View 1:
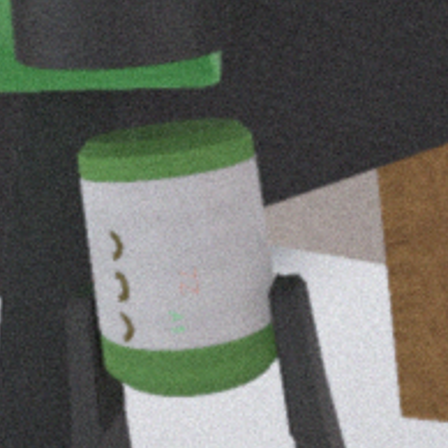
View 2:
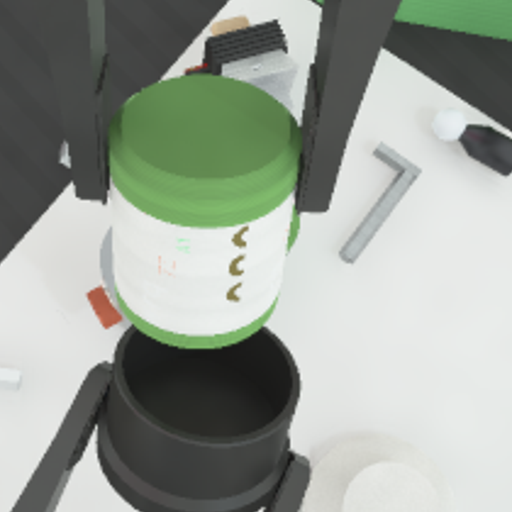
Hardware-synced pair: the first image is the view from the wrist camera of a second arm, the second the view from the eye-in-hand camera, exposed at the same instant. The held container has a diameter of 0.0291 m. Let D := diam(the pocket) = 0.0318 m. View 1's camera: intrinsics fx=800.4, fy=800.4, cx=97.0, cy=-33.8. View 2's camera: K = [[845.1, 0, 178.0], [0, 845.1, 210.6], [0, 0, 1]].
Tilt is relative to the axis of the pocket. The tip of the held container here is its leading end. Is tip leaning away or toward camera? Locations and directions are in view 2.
away
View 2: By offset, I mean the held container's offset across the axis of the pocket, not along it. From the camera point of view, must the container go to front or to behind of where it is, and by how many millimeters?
To front, 4.0 mm
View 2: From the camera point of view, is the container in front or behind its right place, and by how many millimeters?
Behind, 4.0 mm
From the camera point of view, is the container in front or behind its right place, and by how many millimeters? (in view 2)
Behind, 4.0 mm
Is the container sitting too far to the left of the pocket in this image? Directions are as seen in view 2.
Yes
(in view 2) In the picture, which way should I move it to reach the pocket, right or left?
right
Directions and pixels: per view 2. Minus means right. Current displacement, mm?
4.9 mm
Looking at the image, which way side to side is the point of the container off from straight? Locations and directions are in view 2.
Right
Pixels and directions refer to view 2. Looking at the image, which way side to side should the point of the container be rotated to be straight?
Left
